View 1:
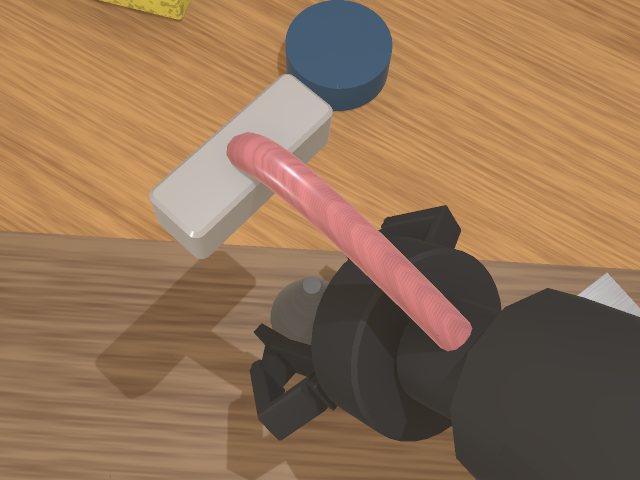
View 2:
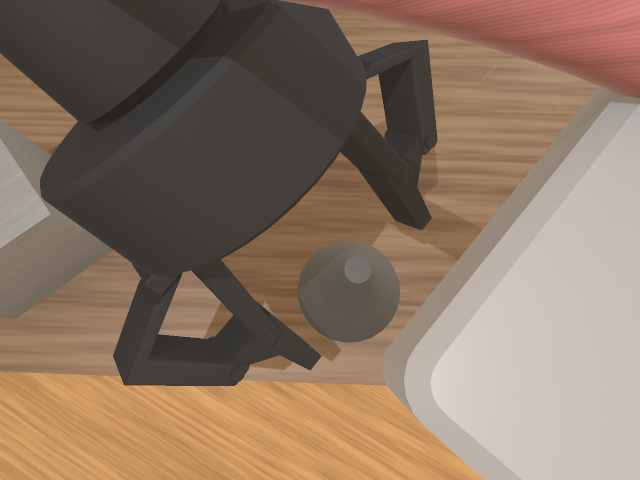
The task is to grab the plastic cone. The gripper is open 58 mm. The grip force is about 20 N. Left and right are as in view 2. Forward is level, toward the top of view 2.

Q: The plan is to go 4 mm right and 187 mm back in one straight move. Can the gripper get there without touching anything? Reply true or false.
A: false
